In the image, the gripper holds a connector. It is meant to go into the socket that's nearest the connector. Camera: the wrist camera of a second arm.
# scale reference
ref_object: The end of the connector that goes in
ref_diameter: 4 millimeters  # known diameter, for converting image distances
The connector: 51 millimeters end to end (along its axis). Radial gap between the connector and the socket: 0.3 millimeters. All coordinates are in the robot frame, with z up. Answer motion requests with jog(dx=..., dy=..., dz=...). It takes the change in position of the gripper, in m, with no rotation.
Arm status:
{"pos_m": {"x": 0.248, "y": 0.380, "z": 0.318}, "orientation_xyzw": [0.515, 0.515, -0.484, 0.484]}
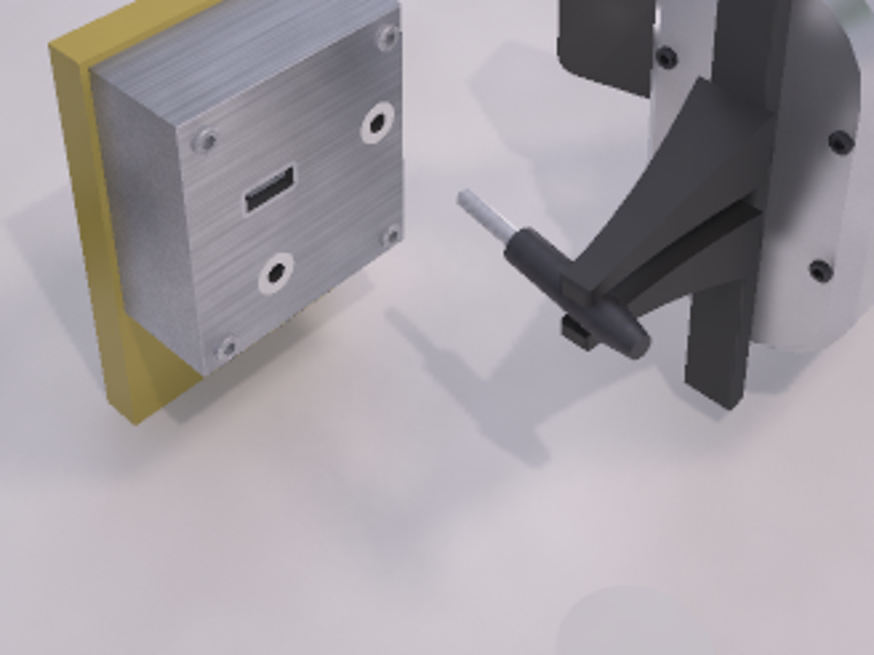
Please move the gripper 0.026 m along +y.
jog(dx=0.000, dy=0.026, dz=0.000)
